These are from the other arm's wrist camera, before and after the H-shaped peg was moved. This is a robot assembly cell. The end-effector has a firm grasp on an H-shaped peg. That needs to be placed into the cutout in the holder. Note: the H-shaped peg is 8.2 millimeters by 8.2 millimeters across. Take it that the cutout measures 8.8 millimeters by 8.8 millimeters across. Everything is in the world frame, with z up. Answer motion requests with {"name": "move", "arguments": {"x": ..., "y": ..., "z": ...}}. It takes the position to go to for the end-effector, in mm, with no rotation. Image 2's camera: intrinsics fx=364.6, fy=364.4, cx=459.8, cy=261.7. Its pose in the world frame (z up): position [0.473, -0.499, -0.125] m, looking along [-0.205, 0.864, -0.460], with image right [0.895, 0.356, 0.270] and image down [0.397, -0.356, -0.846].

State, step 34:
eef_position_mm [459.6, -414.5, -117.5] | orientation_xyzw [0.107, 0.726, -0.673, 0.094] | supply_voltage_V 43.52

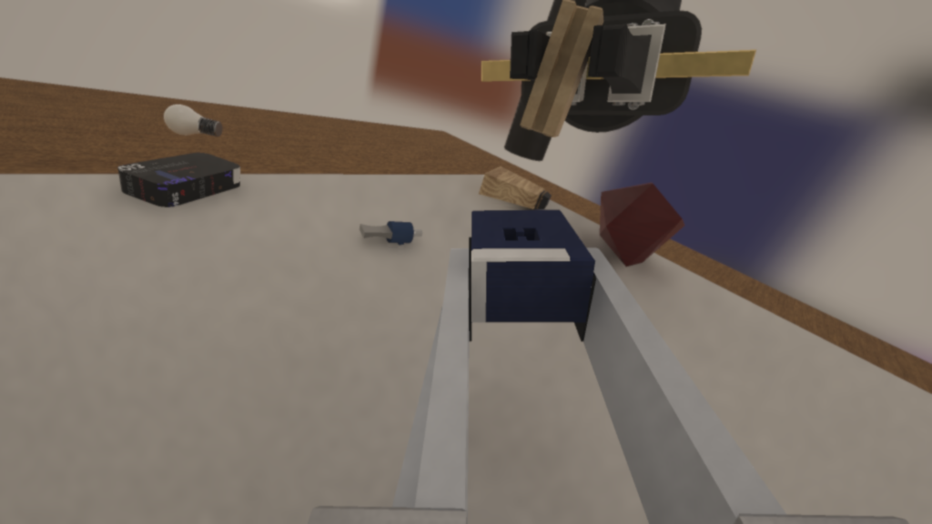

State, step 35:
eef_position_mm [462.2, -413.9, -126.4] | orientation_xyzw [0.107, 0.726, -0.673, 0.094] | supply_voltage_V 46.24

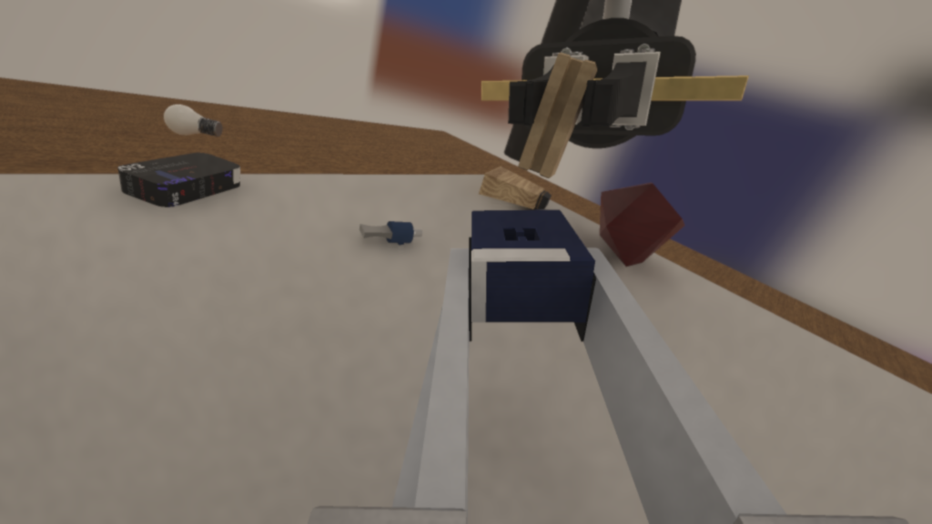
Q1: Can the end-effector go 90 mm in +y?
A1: {"name": "move", "arguments": {"x": 462.2, "y": -323.9, "z": -126.4}}
